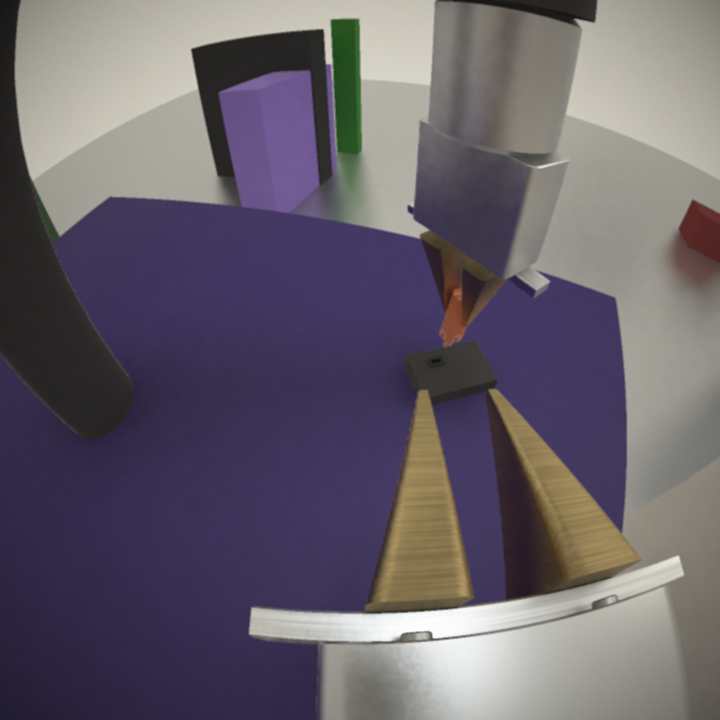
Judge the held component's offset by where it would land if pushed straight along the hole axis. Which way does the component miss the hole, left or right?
right
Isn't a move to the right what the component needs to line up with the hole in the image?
No
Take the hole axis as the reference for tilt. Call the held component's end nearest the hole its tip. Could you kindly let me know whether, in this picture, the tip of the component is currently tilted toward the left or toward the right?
The tip is tilted toward the left.
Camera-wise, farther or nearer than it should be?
Farther
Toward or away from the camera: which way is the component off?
Away from the camera
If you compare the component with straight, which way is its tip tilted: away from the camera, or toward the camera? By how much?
Toward the camera, 7 degrees
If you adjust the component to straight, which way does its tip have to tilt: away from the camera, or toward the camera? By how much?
Away from the camera, 7 degrees
